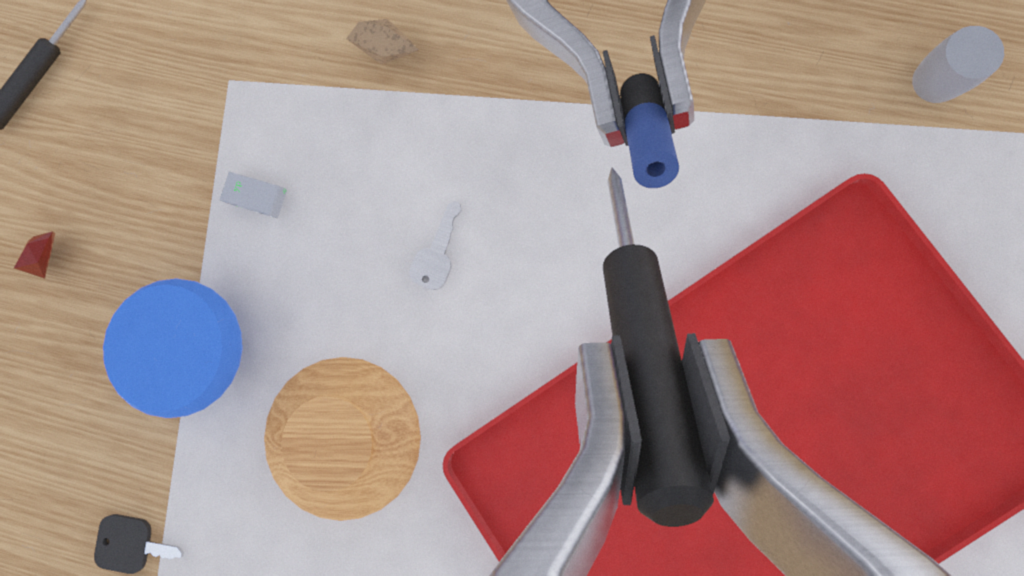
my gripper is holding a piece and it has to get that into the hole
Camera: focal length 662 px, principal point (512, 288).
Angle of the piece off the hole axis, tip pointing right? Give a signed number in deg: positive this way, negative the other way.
-1.9
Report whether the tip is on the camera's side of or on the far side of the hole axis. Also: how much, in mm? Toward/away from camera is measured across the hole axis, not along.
Camera's side, 10.4 mm
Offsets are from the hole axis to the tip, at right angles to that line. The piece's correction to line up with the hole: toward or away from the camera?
Away
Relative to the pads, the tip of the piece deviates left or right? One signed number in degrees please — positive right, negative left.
0.5
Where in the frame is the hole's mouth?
(656, 170)
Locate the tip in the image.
(612, 168)
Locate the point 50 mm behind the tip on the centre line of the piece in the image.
(640, 320)
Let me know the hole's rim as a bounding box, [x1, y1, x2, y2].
[646, 162, 665, 177]
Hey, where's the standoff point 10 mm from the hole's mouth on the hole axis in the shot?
(661, 193)
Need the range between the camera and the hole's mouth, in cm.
18.2 cm
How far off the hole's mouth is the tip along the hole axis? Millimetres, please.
9.3 mm
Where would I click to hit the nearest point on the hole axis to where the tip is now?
(660, 192)
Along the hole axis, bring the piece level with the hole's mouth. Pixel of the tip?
(609, 146)
